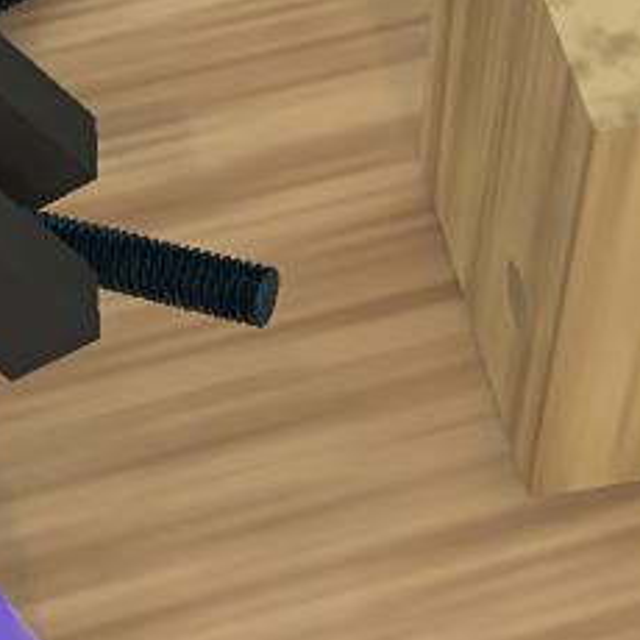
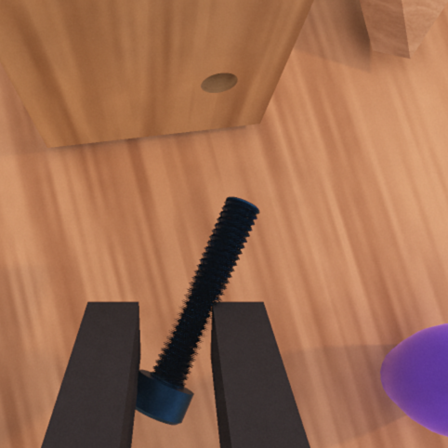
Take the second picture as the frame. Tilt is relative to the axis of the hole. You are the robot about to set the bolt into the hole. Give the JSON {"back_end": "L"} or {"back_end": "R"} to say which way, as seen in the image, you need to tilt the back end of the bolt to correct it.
{"back_end": "R"}

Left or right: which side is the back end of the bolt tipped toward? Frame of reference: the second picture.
Left

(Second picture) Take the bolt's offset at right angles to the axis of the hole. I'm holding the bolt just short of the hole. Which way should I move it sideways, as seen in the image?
Left.

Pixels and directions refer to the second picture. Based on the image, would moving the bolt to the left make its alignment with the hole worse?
No

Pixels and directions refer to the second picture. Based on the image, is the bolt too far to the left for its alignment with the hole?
No

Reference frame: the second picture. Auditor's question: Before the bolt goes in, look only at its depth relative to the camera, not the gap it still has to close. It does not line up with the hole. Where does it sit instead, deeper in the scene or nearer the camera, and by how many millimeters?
Nearer the camera, 6.6 mm

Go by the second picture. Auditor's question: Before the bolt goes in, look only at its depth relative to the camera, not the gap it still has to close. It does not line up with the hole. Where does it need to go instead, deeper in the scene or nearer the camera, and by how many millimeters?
Deeper in the scene, 6.6 mm

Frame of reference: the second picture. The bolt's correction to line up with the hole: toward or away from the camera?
Away
